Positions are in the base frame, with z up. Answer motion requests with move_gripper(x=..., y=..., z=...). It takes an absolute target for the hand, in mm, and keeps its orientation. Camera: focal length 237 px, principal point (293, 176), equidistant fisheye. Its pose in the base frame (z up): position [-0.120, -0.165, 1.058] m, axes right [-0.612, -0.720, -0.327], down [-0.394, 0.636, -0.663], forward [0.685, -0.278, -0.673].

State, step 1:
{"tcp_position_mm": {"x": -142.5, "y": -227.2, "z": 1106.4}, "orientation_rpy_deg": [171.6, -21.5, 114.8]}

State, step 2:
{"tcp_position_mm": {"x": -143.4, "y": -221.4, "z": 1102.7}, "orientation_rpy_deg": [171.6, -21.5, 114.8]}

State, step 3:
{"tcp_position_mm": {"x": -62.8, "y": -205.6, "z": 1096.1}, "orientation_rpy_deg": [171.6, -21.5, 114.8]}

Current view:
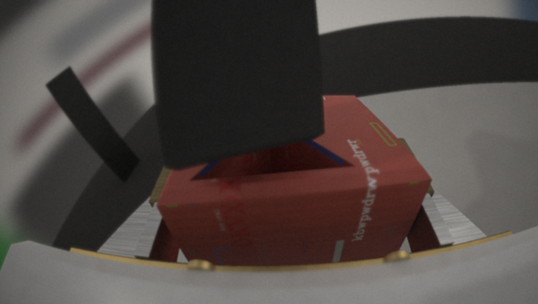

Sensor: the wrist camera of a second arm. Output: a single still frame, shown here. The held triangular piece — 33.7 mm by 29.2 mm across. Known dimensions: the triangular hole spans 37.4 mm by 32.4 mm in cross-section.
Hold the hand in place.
move_gripper(x=-62.8, y=-205.6, z=1096.1)
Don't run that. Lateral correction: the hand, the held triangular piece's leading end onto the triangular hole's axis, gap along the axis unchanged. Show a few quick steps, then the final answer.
Now at {"x": -62.8, "y": -205.6, "z": 1096.1}
Move by {"x": 2.2, "y": -9.3, "z": -2.9}
x: -62.8 + 2.2 = -60.6
y: -205.6 - 9.3 = -214.9
z: 1096.1 - 2.9 = 1093.2
=> move_gripper(x=-60.6, y=-214.9, z=1093.2)
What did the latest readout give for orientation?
[171.6, -21.5, 114.8]
